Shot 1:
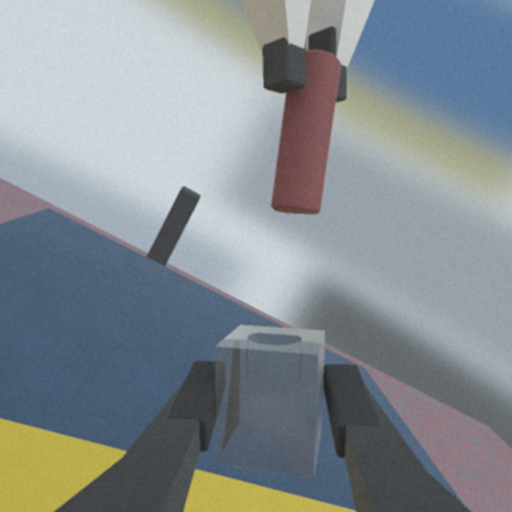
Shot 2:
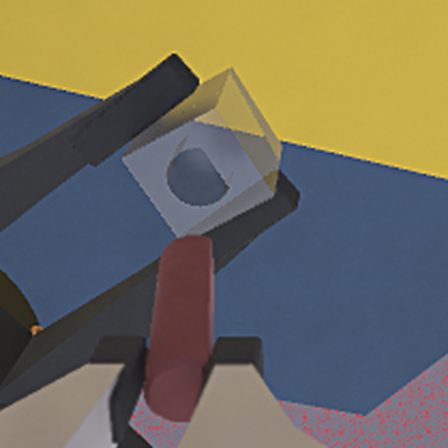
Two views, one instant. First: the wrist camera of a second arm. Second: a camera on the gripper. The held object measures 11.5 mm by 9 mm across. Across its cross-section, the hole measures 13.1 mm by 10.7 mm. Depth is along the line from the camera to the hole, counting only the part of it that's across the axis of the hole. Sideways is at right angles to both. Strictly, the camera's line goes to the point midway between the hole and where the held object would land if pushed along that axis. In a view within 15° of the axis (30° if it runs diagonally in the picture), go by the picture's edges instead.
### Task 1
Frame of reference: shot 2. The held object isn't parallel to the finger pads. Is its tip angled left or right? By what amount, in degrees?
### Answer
9° left

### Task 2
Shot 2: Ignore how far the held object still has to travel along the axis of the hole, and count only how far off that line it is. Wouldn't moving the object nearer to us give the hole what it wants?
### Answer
Yes

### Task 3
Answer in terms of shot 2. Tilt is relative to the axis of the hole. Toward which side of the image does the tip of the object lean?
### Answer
Left

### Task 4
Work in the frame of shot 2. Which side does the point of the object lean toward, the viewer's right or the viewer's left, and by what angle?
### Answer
The viewer's left, 7°

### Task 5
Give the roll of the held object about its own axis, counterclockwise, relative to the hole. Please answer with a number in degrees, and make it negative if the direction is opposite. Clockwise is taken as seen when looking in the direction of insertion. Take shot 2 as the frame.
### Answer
-29

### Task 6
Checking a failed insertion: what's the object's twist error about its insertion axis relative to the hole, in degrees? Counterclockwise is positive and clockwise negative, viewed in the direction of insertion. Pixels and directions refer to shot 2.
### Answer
-29°

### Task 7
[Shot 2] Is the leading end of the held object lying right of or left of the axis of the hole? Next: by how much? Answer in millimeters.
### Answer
4.1 mm right

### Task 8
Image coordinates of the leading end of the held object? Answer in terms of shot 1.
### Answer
[294, 212]

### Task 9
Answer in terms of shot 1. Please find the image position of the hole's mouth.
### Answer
[274, 337]

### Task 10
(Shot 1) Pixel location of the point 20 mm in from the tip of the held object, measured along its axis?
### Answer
[306, 124]

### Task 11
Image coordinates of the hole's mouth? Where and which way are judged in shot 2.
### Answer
[198, 177]

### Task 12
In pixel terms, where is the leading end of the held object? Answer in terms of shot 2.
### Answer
[193, 260]

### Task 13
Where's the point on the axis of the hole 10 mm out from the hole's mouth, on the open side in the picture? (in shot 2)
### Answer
[191, 198]

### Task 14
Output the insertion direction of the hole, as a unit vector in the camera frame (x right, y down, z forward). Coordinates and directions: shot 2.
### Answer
[-0.06, -0.33, 0.94]

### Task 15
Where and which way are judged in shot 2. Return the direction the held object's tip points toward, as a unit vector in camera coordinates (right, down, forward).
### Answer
[-0.17, -0.37, 0.91]

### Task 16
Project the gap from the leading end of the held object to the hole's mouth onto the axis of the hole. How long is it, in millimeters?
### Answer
29.7 mm

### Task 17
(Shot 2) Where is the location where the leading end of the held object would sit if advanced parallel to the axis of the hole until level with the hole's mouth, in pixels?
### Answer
[216, 188]

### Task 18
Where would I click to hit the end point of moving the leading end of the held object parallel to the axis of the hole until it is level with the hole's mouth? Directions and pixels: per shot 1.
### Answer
[291, 337]
